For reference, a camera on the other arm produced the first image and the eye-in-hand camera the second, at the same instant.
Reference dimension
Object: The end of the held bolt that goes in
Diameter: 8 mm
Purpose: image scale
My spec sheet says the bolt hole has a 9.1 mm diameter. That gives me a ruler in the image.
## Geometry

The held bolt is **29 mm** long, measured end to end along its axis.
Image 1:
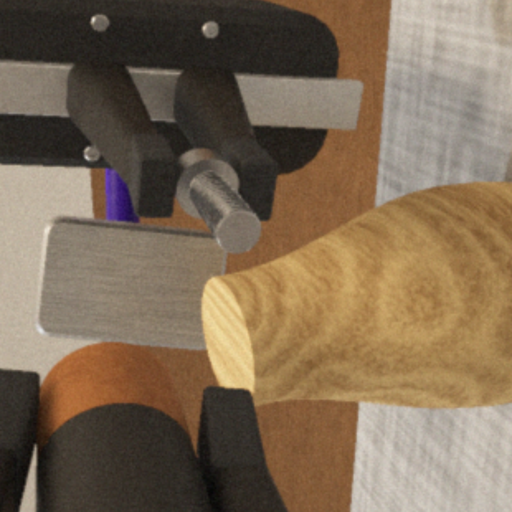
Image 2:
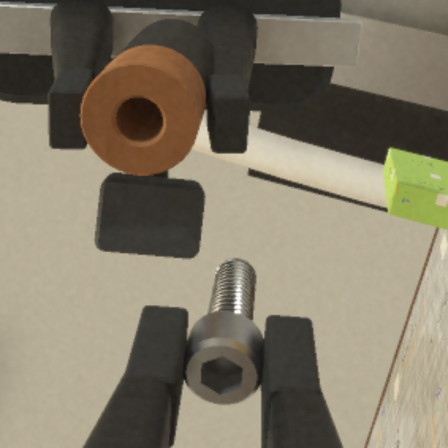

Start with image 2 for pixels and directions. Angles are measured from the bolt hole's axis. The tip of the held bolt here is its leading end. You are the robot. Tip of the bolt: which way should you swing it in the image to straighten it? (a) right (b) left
b
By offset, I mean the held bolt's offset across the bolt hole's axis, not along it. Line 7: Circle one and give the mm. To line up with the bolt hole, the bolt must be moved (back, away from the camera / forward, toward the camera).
Forward, toward the camera, 22.4 mm
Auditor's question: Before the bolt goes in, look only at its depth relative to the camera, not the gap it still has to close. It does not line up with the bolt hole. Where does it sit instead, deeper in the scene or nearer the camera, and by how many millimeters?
Deeper in the scene, 22.4 mm
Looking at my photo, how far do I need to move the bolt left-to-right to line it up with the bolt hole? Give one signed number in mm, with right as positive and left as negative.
-25.8 mm
